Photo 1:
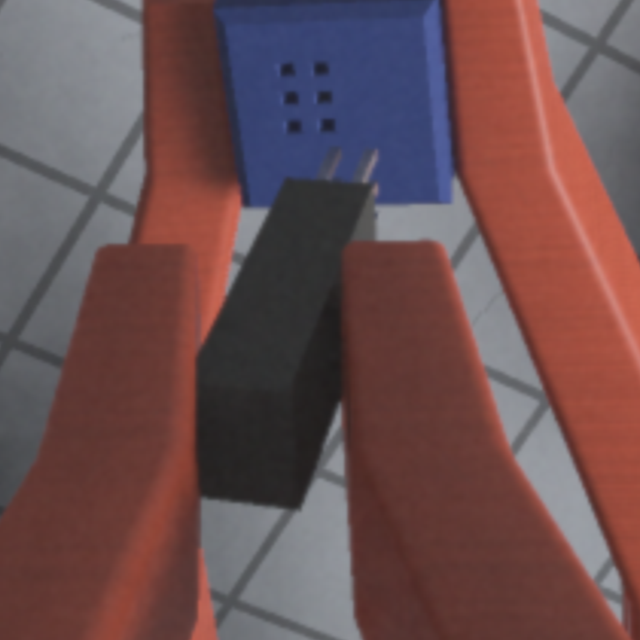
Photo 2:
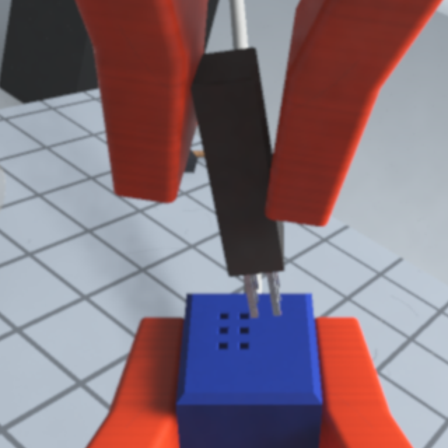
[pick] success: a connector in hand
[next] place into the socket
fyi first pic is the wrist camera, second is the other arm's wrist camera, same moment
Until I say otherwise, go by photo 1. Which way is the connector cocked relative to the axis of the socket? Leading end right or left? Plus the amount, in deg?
Right, 9.6°
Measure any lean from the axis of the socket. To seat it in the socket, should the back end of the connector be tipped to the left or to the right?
right
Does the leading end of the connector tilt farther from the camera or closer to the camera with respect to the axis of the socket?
Farther
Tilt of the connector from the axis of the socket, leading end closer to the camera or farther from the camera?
Farther
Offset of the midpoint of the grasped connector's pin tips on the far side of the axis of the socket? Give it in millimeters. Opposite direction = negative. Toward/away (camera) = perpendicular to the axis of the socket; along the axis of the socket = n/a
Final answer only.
2
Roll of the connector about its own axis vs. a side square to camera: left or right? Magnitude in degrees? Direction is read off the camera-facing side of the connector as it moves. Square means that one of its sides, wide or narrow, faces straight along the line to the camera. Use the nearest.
Left, 23.0°
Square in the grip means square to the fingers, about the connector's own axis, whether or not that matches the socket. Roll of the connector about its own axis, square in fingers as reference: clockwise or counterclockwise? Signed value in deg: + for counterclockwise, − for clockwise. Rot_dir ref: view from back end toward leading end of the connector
3.4
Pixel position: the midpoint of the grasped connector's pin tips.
(355, 183)
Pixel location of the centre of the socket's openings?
(306, 98)
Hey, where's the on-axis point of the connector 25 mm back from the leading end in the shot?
(262, 400)
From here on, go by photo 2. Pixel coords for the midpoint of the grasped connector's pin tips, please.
(266, 300)
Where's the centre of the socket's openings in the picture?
(233, 330)
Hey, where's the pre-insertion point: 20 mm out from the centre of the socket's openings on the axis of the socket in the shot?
(231, 198)
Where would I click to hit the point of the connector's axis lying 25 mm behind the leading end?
(231, 104)
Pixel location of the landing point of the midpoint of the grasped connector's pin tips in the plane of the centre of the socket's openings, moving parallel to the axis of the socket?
(265, 345)
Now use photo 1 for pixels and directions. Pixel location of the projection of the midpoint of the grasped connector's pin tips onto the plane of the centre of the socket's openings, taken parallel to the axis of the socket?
(361, 125)
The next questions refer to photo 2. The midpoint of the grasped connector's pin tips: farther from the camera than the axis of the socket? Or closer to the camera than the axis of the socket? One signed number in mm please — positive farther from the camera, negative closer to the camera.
-3
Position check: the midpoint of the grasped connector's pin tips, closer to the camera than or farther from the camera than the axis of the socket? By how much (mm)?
Closer, 3 mm
